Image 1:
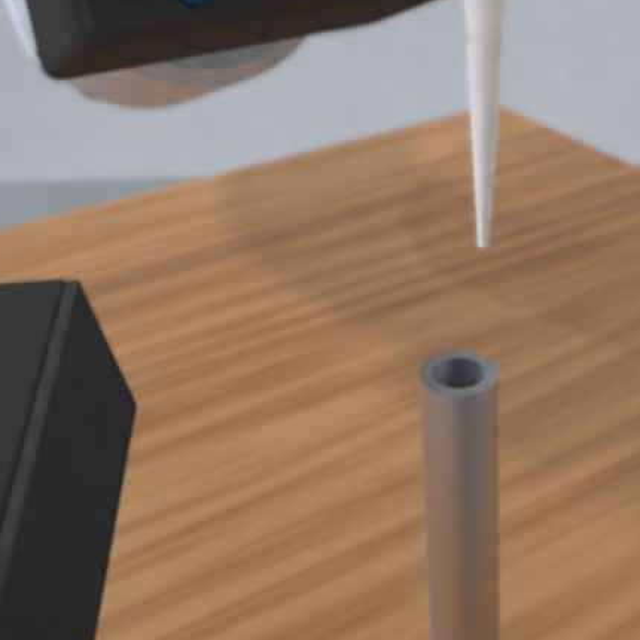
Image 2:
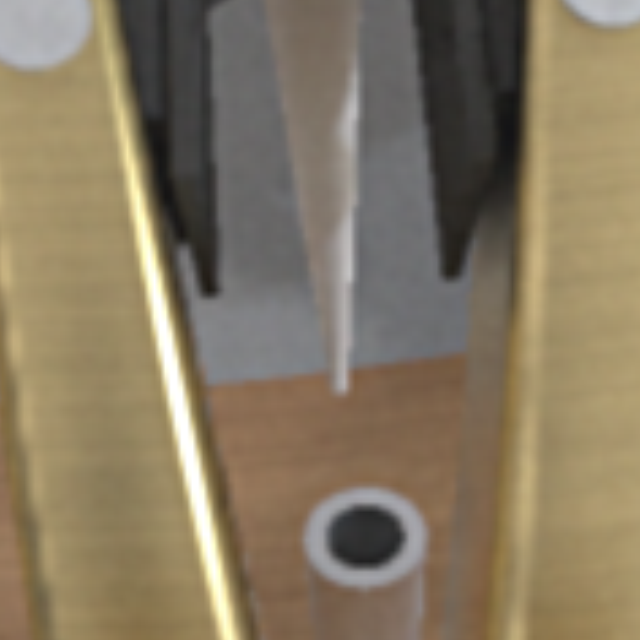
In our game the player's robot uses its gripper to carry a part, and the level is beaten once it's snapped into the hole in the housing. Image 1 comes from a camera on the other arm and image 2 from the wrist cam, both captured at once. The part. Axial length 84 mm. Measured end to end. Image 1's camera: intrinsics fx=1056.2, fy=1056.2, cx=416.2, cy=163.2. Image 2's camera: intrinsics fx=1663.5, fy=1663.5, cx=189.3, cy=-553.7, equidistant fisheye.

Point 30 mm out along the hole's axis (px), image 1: (454, 145)
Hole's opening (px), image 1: (458, 372)
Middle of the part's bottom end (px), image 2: (338, 387)
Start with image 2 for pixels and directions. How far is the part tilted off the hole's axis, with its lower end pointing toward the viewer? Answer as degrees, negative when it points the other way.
0.0
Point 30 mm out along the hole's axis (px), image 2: (362, 336)
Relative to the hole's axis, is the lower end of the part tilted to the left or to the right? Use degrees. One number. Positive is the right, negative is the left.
+0.8
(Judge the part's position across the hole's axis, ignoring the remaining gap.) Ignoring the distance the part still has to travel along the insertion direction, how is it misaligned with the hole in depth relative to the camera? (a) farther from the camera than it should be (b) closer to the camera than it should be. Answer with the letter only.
a
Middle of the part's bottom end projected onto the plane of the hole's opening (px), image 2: (342, 504)
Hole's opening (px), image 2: (365, 537)
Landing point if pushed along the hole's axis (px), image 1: (484, 382)
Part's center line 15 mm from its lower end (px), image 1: (484, 121)
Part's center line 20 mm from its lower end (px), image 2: (328, 226)
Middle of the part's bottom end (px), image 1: (483, 245)
